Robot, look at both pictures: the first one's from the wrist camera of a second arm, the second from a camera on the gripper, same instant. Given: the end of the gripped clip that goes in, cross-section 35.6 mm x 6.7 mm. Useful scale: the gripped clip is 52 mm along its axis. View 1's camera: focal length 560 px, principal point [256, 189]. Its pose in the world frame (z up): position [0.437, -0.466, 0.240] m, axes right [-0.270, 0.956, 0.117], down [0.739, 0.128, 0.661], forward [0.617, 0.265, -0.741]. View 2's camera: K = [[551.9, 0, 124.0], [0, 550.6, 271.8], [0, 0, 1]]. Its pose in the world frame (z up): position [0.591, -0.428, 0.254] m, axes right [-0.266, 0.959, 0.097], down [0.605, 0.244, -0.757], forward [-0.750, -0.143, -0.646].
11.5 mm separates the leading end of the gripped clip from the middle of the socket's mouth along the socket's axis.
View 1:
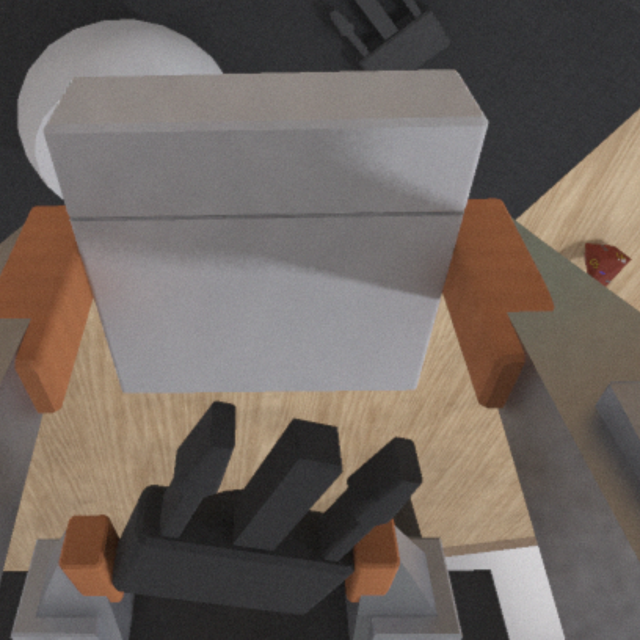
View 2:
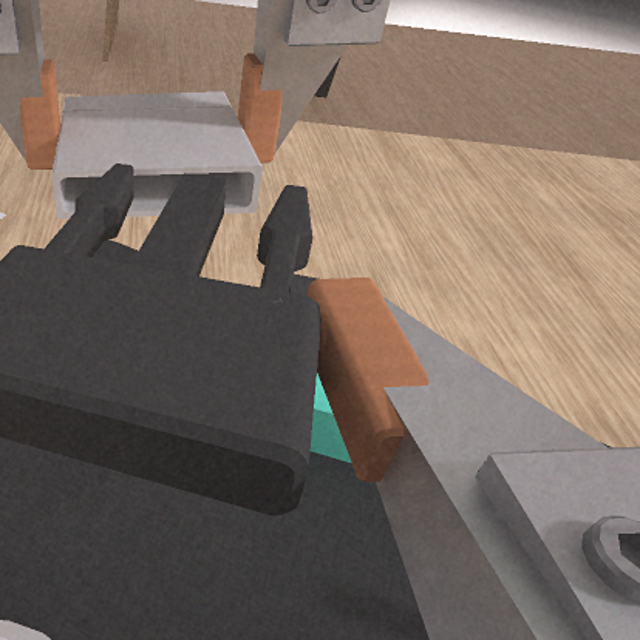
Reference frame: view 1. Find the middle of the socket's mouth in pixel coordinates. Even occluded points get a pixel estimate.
[268, 358]
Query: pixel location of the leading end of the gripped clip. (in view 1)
[319, 442]
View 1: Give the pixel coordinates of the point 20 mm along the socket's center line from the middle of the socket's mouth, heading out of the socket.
[269, 433]
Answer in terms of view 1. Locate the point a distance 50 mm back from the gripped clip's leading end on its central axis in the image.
[217, 571]
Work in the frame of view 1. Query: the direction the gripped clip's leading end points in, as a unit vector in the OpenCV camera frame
[0.33, -0.76, -0.57]
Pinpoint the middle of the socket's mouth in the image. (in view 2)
[157, 192]
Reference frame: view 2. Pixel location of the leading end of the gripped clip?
[204, 192]
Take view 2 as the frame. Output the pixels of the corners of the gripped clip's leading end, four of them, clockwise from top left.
[113, 162], [307, 187], [300, 224], [115, 197]
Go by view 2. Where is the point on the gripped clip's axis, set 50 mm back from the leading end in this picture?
[94, 420]
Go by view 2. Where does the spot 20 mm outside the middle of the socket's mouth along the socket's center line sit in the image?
[166, 252]
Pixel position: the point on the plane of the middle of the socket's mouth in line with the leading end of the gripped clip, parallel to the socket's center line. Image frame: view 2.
[195, 162]
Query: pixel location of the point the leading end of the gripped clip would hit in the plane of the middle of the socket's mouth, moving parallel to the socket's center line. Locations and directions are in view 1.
[323, 397]
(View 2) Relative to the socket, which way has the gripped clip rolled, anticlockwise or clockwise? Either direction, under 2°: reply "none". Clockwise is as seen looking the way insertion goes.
none
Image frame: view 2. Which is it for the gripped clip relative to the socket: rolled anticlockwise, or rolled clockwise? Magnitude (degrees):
0°
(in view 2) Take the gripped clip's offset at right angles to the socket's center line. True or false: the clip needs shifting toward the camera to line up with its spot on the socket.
False
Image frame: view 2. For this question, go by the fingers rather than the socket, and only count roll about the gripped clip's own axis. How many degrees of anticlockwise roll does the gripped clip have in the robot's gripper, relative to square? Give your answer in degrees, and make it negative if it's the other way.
0
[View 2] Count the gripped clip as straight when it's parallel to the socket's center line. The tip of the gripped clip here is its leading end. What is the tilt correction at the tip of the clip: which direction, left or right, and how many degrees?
Left, 20°
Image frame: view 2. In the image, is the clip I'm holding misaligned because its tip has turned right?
Yes
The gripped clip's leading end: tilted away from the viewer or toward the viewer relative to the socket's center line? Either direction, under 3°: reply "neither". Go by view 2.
away
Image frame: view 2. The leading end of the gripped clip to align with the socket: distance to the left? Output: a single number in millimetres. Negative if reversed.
8
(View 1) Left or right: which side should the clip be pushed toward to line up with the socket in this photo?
left
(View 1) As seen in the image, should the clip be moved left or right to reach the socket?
Left
